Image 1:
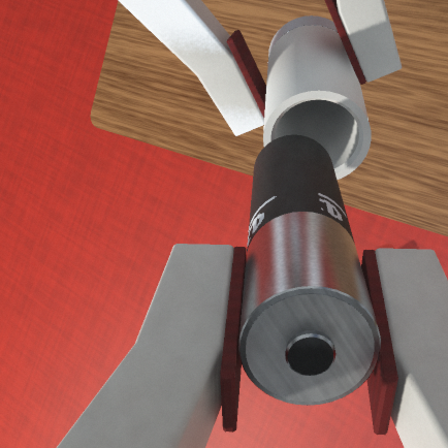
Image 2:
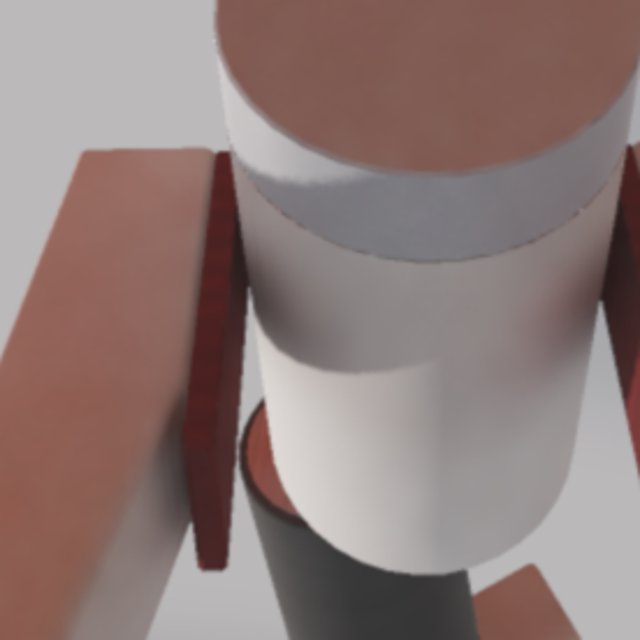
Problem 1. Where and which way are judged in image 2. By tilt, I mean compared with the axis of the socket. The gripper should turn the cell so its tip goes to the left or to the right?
So the tip goes to the right.

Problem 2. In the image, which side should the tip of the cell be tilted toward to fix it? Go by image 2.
Right

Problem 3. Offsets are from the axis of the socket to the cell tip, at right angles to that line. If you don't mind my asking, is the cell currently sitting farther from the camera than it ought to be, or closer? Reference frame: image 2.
farther

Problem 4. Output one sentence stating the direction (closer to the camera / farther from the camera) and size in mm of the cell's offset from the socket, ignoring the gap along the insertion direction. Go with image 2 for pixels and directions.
The cell is 2.1 mm farther from the camera.

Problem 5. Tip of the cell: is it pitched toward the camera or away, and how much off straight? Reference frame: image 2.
Away, 12°

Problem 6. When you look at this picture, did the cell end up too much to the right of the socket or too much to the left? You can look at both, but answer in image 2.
left

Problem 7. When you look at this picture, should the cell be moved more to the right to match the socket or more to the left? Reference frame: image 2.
right
